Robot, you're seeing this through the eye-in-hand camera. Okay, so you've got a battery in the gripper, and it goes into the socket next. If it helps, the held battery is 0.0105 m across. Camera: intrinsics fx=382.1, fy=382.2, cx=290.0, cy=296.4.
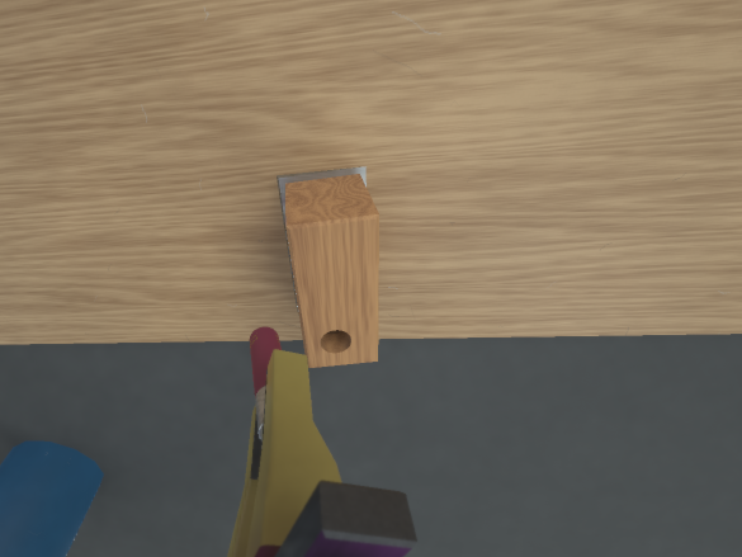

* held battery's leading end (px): (264, 338)
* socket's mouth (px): (335, 341)
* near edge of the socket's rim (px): (336, 330)
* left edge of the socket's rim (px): (320, 342)
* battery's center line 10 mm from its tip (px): (266, 355)
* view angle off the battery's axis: 33°
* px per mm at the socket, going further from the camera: 1.8
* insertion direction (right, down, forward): [-0.01, -0.59, 0.81]
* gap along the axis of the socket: 11.7 mm
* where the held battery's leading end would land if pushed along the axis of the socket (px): (265, 317)
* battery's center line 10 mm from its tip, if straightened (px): (262, 358)
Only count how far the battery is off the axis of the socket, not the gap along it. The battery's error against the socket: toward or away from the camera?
Toward
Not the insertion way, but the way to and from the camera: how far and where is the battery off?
14.4 mm too close to the camera
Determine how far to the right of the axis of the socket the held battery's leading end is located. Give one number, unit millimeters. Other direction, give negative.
-27.2
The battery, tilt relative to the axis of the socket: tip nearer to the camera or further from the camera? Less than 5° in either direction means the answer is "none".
further
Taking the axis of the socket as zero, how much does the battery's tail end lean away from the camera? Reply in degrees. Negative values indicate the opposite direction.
-8
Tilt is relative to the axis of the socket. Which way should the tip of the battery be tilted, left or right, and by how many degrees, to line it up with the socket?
Right, 8 degrees
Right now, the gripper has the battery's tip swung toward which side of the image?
Left
